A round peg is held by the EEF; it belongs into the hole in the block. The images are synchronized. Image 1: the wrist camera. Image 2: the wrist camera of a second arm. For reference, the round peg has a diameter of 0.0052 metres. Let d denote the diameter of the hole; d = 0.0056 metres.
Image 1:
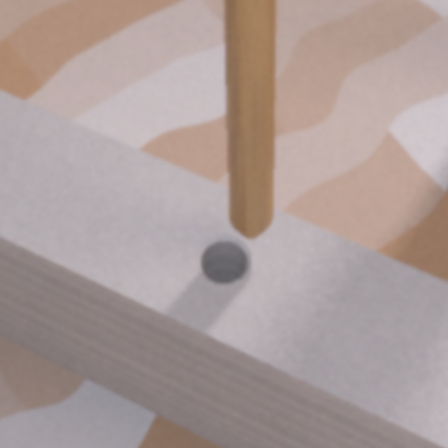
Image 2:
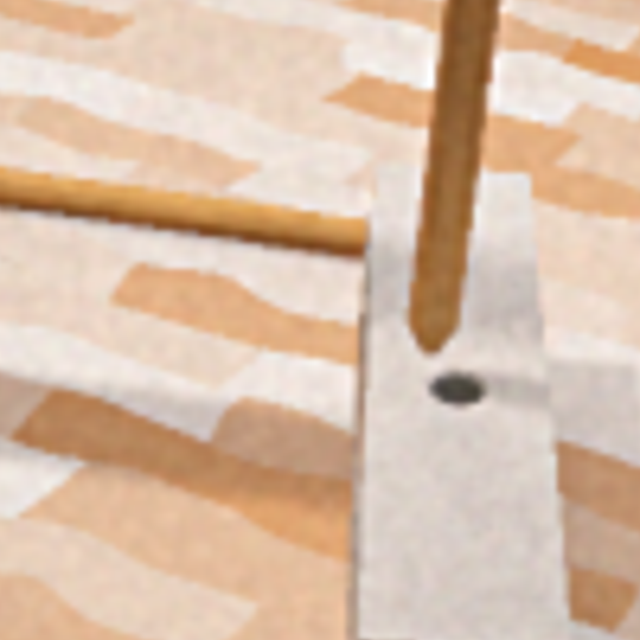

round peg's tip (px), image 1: (251, 231)
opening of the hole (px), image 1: (224, 259)
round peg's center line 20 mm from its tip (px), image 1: (250, 122)
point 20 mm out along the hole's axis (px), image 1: (225, 153)
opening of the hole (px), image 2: (457, 387)
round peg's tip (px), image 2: (429, 348)
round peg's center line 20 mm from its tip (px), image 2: (451, 171)
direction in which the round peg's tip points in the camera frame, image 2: [-0.07, 0.82, 0.57]
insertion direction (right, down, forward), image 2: [-0.07, 0.83, 0.56]
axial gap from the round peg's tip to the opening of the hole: 3.0 mm
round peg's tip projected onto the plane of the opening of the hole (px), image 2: (426, 373)
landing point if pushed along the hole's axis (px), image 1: (250, 245)
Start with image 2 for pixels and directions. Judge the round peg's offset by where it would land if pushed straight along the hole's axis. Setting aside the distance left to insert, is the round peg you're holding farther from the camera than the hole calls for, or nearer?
Farther
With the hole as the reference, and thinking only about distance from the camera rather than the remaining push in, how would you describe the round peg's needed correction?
Closer to the camera
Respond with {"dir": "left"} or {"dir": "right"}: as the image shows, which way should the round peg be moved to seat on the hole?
{"dir": "right"}
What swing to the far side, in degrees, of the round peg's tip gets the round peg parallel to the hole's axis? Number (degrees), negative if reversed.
-1.0
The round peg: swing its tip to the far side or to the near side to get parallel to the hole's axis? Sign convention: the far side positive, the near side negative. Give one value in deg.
-1.0
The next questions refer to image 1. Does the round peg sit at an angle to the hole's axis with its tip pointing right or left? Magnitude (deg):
1.2° right
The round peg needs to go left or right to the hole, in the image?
Left
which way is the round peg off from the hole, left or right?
right
